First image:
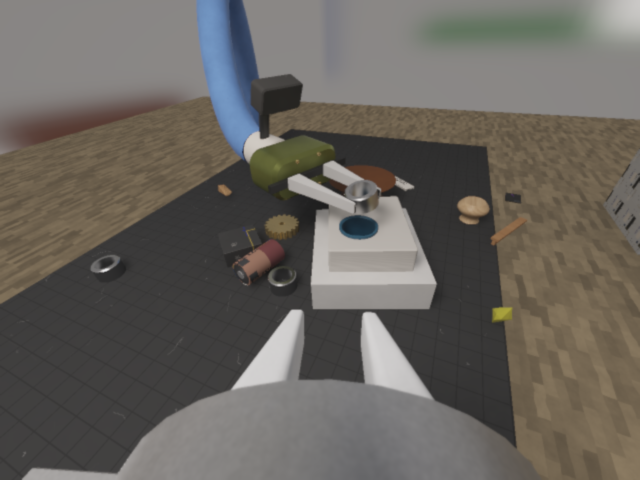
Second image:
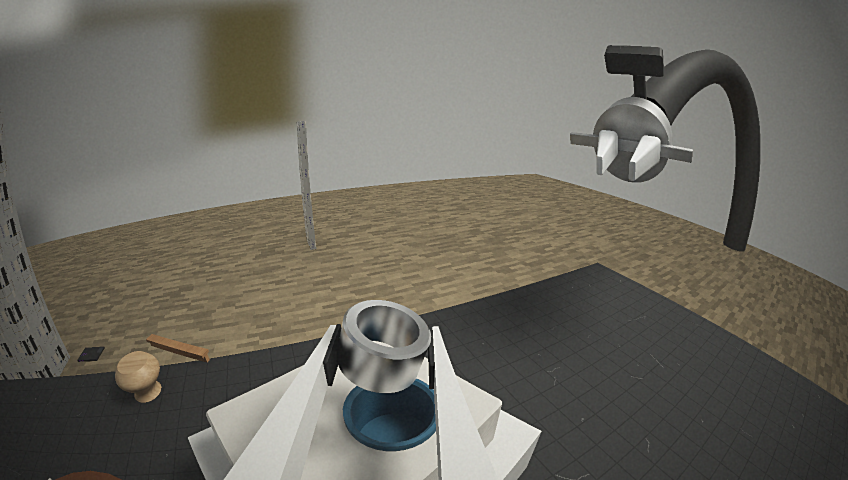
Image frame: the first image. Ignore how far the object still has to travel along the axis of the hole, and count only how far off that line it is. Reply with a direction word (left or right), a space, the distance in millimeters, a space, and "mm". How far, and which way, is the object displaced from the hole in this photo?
right 4 mm
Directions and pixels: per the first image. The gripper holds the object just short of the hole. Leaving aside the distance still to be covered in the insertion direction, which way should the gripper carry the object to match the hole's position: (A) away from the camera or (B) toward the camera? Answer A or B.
B
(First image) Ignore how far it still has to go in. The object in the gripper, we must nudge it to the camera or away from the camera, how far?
To the camera, 3 mm.
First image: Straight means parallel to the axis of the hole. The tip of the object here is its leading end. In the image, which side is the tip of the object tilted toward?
Right
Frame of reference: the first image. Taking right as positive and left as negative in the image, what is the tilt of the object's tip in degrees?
12°
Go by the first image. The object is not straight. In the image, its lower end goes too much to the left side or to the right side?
right
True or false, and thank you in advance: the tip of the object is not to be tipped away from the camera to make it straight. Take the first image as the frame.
True
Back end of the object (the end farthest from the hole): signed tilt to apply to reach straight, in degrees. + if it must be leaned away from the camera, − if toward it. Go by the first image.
11°
